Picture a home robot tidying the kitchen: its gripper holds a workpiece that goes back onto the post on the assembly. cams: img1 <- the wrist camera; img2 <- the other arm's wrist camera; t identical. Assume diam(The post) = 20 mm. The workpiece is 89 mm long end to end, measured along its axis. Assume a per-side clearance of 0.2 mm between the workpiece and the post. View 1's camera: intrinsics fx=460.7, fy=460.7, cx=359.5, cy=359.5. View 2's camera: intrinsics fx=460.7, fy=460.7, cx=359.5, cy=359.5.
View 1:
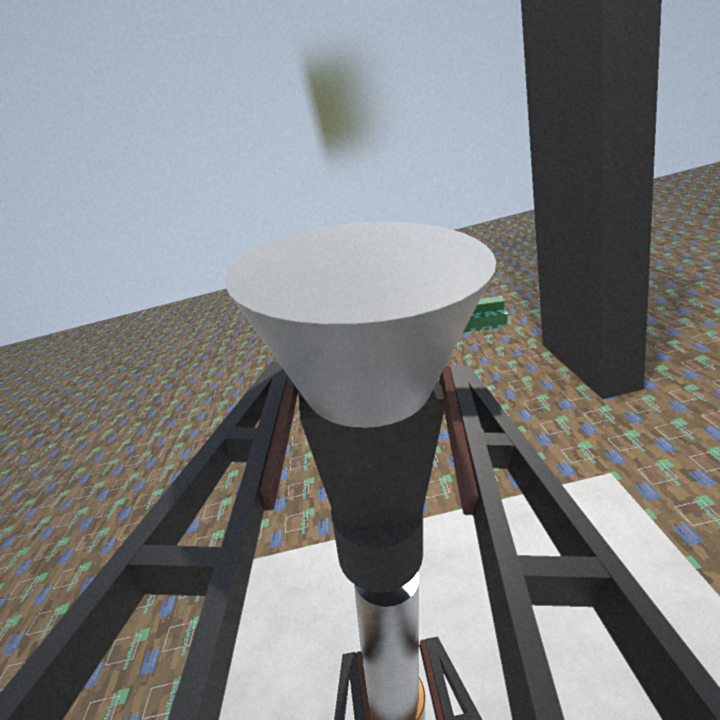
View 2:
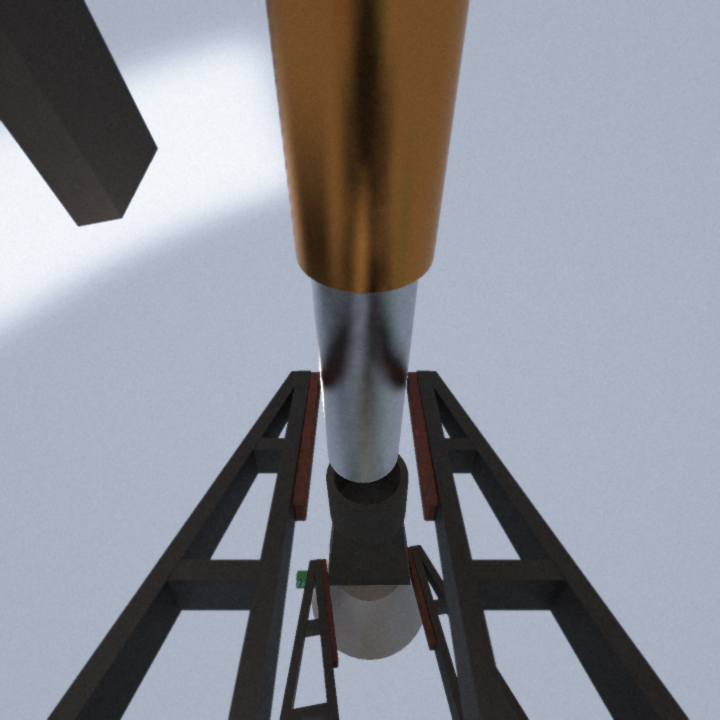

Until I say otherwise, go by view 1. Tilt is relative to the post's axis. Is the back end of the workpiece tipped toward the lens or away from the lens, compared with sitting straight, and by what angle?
Toward the lens, 5°
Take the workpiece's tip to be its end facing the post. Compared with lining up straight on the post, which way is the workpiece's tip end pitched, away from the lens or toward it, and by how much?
Away from the lens, 5°
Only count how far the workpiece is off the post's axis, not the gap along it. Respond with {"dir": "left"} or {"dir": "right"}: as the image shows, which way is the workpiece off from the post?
{"dir": "left"}
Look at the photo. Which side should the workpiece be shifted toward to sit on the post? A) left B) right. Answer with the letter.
B
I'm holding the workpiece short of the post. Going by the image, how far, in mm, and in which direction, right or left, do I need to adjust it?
1.2 mm, right
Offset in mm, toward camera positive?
0.9 mm
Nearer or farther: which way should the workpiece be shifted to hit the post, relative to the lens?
Farther
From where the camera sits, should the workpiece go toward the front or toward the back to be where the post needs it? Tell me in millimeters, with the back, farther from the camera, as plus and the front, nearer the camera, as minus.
+0.9 mm
